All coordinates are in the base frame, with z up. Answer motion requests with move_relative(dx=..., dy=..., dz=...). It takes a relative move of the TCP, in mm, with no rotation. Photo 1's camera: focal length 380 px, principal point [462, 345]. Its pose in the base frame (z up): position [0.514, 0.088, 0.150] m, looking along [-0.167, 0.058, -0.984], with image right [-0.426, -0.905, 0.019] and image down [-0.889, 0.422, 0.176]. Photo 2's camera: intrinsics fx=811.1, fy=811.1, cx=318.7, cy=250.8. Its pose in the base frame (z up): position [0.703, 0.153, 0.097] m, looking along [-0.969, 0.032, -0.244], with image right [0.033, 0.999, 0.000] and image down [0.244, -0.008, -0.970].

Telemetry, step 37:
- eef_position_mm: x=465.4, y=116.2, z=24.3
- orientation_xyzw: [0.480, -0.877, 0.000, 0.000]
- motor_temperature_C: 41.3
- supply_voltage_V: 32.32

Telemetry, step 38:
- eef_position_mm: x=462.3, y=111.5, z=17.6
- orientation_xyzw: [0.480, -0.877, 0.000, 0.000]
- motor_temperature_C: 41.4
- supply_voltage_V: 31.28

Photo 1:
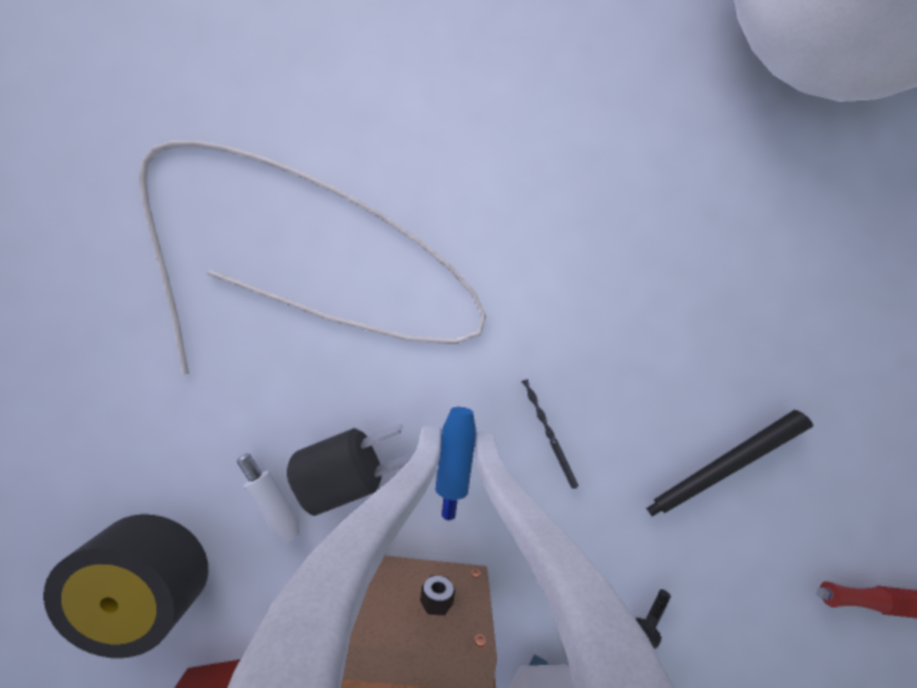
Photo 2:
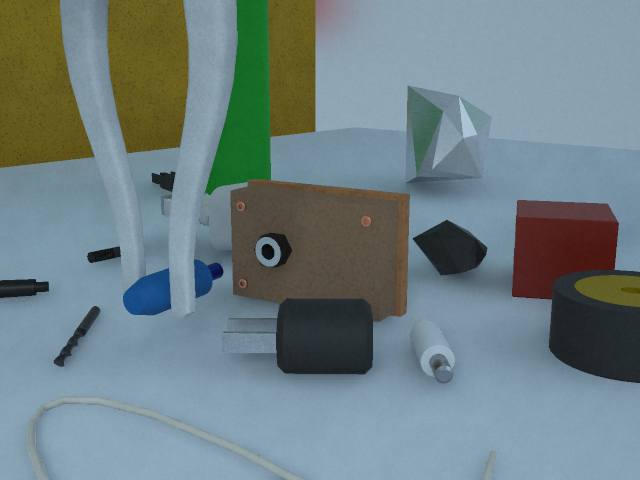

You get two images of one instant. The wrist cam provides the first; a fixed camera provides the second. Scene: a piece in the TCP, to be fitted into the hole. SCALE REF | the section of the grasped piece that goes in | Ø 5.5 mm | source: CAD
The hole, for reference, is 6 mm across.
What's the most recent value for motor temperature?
41.4 C
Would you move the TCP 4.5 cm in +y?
move_relative(dx=0.0, dy=45.0, dz=0.0)
